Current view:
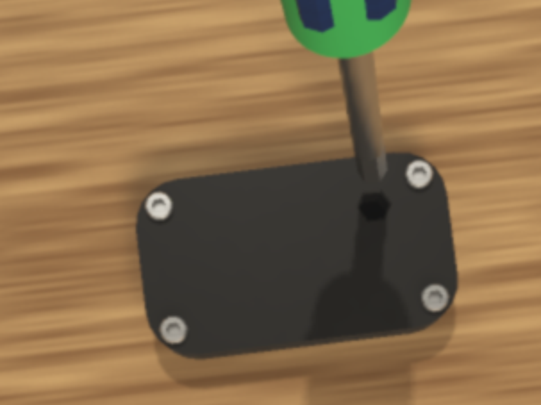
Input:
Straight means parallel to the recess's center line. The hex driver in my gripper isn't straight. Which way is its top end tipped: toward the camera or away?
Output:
Away from the camera.

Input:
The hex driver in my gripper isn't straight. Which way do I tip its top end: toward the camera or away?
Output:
Toward the camera.

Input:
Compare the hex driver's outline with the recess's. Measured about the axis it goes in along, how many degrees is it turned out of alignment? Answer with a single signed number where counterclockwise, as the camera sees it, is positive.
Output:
-7 degrees

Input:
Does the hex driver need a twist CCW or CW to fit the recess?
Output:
It needs a 7° twist CCW.

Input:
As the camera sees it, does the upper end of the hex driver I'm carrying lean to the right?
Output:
No

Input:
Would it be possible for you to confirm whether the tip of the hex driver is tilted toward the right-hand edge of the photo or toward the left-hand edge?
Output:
It is tilted toward the right-hand edge.

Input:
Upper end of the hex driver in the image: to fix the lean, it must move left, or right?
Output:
right

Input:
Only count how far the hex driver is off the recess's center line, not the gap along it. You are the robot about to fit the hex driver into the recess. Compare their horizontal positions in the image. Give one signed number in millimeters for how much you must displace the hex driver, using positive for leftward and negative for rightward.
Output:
-2.2 mm

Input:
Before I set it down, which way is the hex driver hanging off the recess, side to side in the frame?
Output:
Left

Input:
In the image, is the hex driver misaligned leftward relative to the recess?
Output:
Yes

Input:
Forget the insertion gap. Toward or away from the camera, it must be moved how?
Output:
Toward the camera

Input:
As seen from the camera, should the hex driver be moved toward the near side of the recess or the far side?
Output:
near

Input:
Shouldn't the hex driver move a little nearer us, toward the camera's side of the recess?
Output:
Yes
